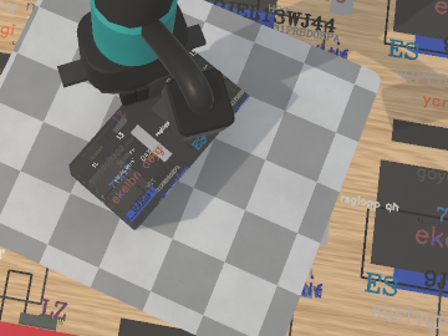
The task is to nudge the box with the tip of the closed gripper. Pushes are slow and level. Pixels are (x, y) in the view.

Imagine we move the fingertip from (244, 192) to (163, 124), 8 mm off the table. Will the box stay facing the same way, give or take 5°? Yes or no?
No
